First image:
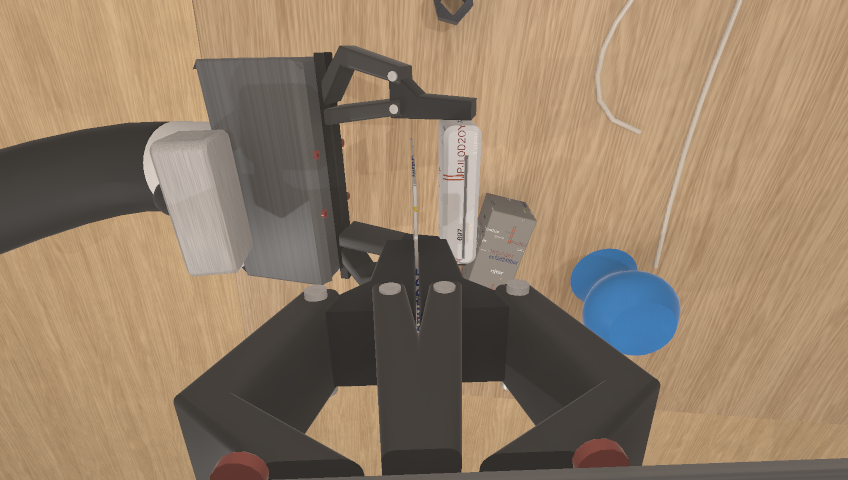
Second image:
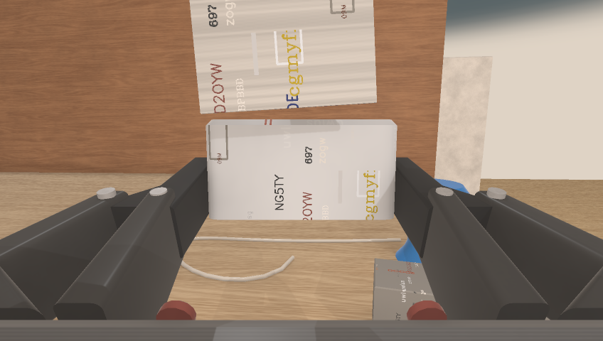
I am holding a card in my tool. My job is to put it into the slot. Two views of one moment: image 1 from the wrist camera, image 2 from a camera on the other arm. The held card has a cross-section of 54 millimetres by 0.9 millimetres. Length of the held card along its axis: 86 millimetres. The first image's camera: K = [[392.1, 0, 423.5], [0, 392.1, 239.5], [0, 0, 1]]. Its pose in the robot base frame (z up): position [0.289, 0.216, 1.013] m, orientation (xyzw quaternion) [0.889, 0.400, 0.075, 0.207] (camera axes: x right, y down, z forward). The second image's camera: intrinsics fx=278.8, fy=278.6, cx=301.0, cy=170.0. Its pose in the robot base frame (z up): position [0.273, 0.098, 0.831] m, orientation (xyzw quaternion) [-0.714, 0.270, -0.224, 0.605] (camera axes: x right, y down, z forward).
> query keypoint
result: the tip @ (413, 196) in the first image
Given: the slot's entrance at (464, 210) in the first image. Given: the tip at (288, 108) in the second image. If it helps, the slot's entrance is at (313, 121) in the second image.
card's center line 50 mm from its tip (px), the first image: (415, 234)
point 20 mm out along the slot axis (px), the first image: (470, 226)
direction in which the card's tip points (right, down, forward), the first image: [-0.04, -0.38, 0.93]
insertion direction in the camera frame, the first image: [-0.03, -0.43, 0.90]
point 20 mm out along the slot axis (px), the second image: (313, 69)
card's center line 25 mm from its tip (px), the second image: (282, 23)
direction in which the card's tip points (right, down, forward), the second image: [0.06, 0.99, 0.10]
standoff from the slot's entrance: 2 mm
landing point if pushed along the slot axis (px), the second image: (288, 115)
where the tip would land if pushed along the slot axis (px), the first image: (413, 195)
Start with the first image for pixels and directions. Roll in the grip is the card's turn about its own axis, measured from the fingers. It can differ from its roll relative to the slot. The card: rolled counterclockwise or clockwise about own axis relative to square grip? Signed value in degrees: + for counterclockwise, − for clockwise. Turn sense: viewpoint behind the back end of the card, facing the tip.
0
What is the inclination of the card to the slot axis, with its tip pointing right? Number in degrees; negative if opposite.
-1
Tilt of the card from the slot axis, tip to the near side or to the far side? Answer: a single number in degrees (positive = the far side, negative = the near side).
3
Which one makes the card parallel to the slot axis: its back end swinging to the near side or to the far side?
far side
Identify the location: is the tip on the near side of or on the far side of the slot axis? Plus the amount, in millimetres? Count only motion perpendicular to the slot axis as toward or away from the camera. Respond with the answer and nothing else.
near side, 13 mm
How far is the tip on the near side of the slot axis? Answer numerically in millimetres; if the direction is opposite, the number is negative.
13
